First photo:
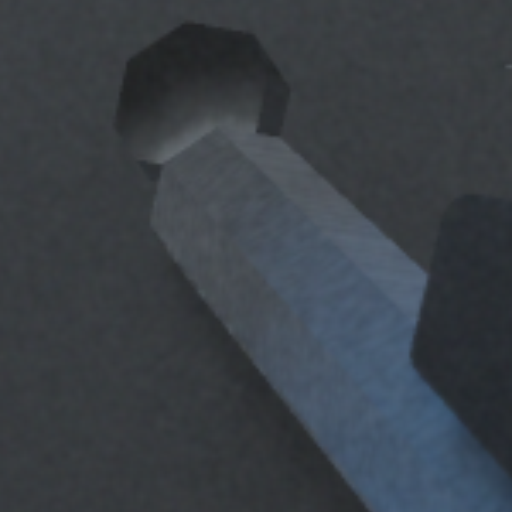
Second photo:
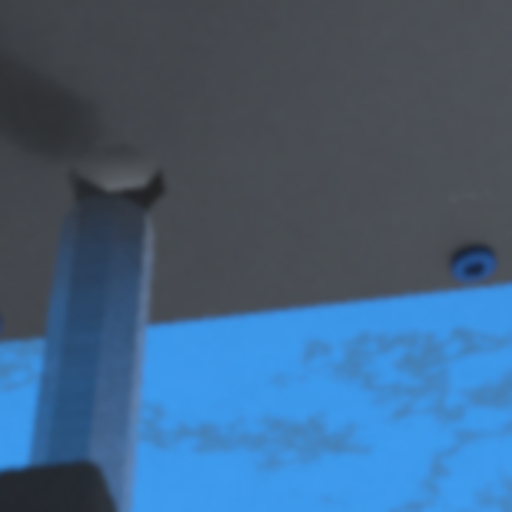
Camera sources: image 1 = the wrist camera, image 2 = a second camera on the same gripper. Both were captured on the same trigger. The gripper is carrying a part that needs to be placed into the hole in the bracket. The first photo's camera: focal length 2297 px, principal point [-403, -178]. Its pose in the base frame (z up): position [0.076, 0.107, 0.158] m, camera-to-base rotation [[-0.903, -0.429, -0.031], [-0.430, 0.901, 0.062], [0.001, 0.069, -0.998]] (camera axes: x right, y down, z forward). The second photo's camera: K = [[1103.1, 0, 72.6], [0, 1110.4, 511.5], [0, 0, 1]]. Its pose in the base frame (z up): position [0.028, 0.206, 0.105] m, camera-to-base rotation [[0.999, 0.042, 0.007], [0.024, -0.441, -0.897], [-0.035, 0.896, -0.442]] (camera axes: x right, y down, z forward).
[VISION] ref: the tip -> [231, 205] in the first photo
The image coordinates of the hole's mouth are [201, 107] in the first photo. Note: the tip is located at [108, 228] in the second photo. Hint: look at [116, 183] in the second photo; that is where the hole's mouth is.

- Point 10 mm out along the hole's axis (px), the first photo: [246, 154]
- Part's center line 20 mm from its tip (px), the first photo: [356, 342]
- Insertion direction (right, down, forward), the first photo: [0.01, -0.14, 0.99]
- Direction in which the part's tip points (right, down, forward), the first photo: [-0.03, -0.16, 0.99]
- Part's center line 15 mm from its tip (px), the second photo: [95, 346]
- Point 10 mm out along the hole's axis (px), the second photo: [113, 252]
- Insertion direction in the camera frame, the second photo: [0.05, -0.86, 0.51]
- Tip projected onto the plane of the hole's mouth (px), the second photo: [111, 160]
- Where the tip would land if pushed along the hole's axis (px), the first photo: [189, 156]
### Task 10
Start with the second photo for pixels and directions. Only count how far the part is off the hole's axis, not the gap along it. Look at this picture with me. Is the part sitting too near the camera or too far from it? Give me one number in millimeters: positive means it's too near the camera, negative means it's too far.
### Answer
+3.1 mm
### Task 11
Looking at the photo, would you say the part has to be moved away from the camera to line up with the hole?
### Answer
Yes
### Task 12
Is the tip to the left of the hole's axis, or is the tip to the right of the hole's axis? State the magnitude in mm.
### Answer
0.7 mm left
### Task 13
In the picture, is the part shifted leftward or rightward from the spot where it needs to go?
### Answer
It's shifted leftward.
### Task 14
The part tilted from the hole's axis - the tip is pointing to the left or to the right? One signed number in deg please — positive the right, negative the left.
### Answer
3
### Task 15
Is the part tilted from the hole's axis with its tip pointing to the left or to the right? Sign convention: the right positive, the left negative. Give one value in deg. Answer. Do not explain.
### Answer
3
